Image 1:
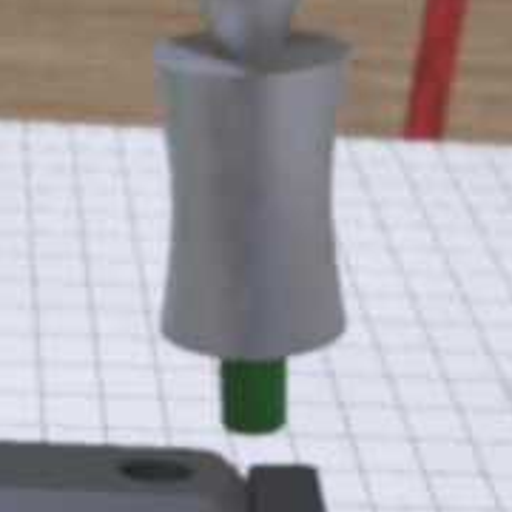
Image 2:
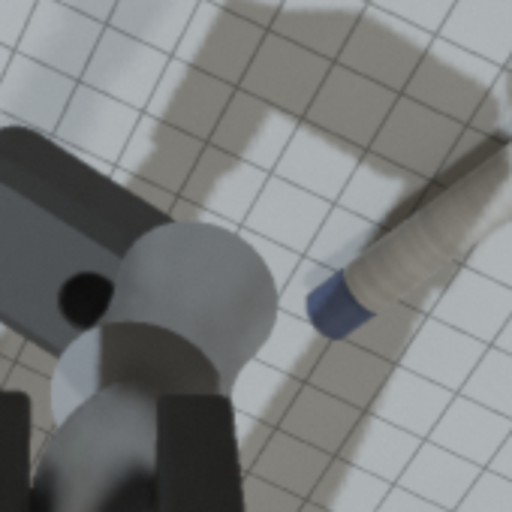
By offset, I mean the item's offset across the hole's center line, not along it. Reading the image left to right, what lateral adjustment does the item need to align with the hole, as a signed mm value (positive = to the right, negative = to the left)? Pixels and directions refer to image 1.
-8.8 mm
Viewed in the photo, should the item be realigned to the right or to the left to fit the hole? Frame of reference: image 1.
Left
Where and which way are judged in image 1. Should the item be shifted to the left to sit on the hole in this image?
Yes
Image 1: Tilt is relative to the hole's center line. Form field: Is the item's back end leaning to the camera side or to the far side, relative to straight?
The back end leans 7° to the camera side.
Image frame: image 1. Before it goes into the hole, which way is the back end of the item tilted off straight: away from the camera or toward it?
The back end is tilted 7° toward the camera.
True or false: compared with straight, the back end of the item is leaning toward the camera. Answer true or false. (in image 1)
true
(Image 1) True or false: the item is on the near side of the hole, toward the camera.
False
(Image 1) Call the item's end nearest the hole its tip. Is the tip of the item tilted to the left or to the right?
The tip is tilted to the right.
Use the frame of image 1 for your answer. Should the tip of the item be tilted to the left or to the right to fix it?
The tip should be tilted to the left.
